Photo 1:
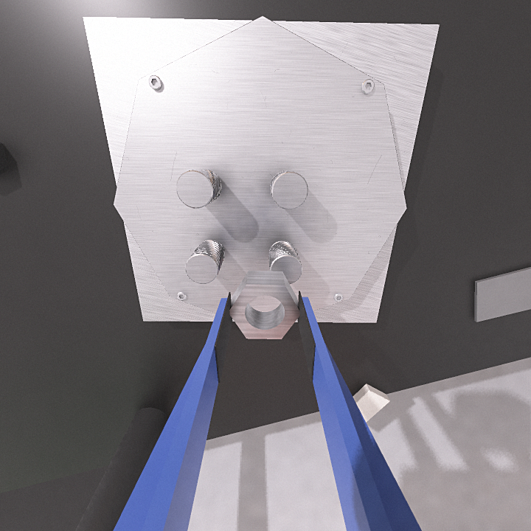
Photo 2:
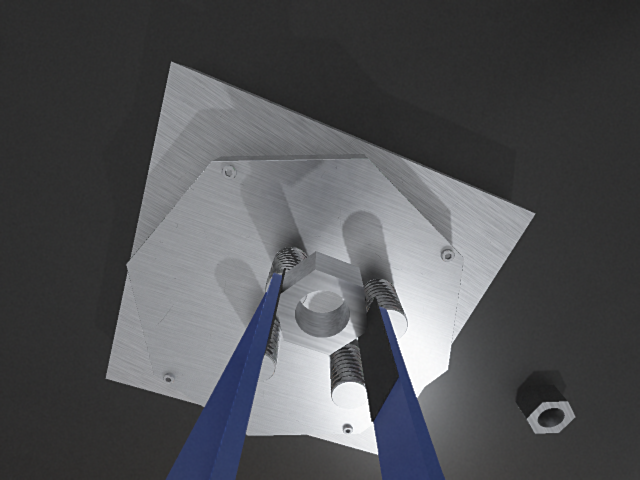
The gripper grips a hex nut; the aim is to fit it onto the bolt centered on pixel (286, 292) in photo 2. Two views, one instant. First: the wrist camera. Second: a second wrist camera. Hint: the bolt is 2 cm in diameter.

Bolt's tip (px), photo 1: (286, 270)
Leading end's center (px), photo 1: (264, 296)
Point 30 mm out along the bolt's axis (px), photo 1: (291, 294)
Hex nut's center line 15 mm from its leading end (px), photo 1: (264, 310)
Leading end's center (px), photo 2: (322, 291)
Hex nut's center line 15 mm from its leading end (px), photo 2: (322, 311)
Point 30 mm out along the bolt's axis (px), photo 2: (278, 332)
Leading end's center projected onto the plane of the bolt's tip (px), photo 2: (322, 279)
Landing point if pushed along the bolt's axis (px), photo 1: (264, 288)
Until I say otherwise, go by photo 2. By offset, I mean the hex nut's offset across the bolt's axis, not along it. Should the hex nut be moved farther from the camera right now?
Yes
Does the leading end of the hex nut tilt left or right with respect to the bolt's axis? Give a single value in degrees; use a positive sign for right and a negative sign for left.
0
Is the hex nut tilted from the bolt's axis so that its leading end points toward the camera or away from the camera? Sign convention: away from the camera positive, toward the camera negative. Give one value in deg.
0
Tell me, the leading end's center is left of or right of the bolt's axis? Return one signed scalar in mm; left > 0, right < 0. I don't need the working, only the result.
-15.3
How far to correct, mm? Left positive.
15.3 mm
